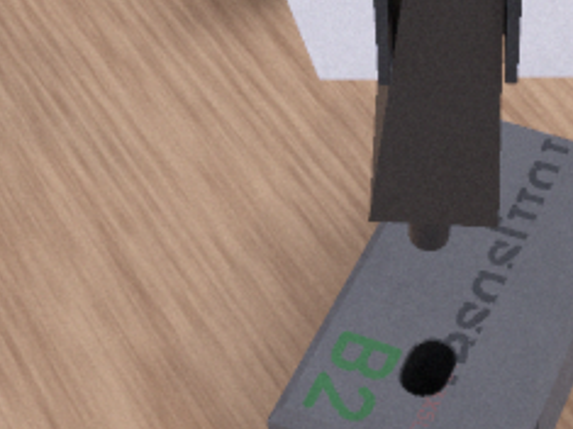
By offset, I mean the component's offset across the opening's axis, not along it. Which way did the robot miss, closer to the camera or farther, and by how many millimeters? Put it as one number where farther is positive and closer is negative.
+2.4 mm

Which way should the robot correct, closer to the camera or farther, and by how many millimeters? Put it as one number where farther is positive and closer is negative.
-2.4 mm

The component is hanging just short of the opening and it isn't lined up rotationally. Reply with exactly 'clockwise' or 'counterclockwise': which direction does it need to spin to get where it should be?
clockwise

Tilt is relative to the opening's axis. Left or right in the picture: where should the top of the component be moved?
Left

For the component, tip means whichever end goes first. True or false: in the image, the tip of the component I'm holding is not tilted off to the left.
False

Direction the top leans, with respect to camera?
Toward the camera.
